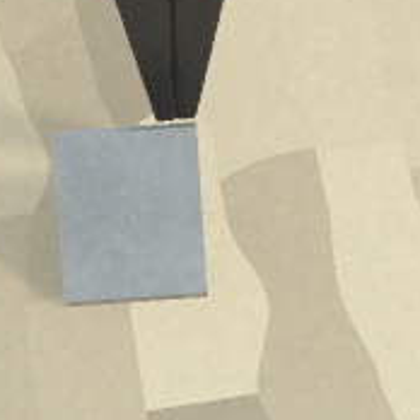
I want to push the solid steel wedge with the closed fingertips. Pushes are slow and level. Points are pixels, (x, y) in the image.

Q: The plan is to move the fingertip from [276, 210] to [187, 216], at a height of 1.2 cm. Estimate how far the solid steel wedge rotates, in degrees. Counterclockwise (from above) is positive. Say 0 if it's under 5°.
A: 0
